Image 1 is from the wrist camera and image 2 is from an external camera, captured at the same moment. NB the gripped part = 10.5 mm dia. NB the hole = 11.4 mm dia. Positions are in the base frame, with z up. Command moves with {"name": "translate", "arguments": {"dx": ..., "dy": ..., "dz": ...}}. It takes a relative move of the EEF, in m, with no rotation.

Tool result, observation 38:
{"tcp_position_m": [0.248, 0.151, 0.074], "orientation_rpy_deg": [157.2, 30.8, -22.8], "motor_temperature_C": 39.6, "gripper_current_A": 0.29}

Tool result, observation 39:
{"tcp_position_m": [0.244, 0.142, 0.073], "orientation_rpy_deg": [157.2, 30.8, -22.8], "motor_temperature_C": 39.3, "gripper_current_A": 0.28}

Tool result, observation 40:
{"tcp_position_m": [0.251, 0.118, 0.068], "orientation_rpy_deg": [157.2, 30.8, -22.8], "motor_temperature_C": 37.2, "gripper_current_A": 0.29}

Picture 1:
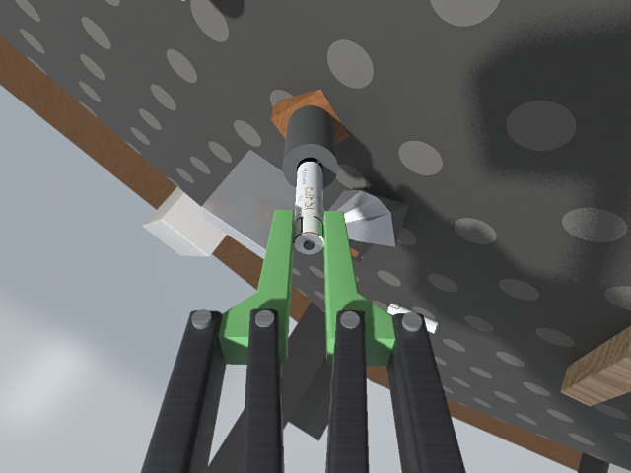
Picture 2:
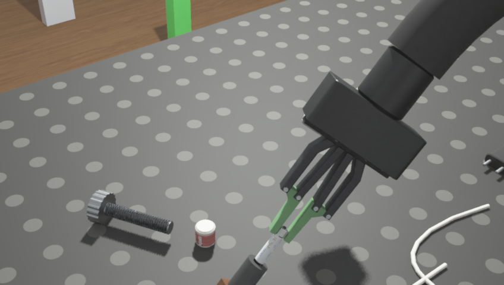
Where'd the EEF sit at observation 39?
[0.244, 0.142, 0.073]

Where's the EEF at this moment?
[0.251, 0.118, 0.068]

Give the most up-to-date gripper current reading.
0.29 A
